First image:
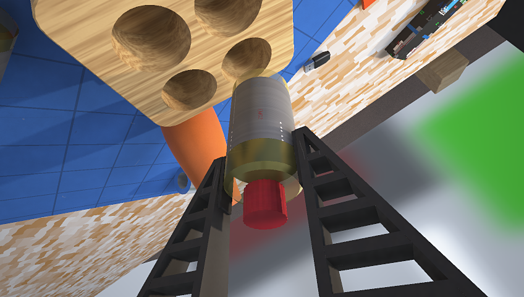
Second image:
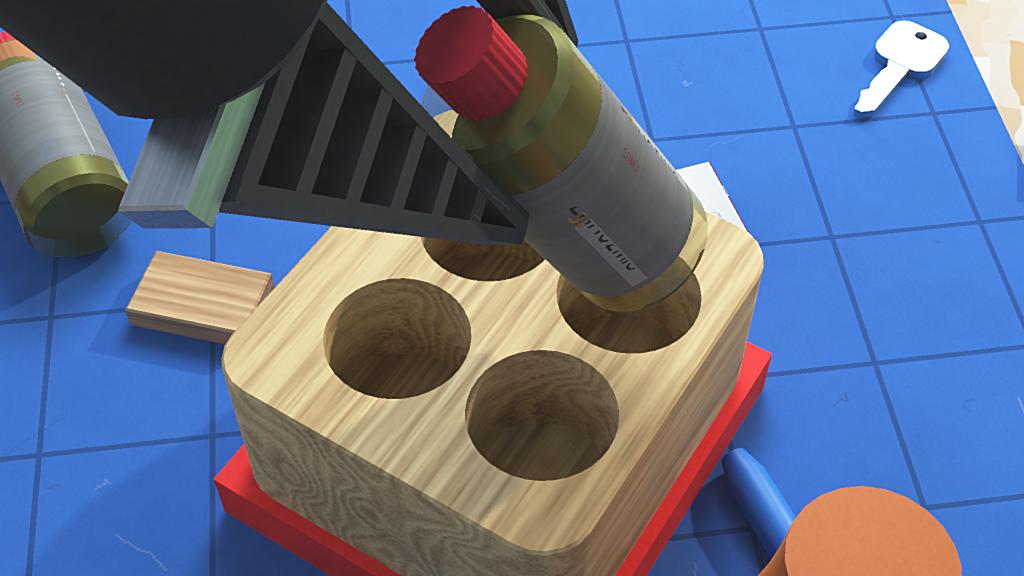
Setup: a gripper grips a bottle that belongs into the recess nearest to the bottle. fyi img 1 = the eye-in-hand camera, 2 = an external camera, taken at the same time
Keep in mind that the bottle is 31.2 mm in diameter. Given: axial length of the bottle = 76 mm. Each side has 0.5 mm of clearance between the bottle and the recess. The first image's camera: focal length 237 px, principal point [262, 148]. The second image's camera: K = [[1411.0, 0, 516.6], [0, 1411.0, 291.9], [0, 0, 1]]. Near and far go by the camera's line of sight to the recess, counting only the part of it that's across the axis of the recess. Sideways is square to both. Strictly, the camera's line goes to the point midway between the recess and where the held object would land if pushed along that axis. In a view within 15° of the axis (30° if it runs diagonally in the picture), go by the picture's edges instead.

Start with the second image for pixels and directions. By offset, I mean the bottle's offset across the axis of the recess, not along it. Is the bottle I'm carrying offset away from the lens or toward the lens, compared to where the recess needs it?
It's offset toward the lens.
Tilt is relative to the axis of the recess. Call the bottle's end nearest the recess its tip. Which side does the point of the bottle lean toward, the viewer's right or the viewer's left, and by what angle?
The viewer's right, 28°
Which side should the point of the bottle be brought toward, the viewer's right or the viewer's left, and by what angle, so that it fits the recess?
The viewer's left, 28°
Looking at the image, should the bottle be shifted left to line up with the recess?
Yes
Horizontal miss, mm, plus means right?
2 mm
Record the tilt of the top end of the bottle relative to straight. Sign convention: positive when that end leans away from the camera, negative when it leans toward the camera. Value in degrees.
-12°
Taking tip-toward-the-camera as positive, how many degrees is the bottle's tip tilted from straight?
-12 degrees
